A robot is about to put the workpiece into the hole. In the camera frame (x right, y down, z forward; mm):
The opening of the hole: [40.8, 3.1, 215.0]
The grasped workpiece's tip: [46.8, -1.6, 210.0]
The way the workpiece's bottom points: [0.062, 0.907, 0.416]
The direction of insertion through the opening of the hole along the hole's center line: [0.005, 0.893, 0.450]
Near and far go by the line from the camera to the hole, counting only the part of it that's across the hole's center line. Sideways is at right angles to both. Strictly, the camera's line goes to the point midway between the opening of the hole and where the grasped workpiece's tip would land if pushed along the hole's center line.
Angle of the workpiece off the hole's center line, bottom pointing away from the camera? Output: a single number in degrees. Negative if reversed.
-1.3

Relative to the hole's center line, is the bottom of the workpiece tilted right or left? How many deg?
Right, 3.7°

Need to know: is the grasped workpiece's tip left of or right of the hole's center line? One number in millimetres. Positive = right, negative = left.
6.4

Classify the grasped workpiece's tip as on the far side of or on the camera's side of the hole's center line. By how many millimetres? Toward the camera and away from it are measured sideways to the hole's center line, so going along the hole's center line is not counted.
Camera's side, 0.9 mm
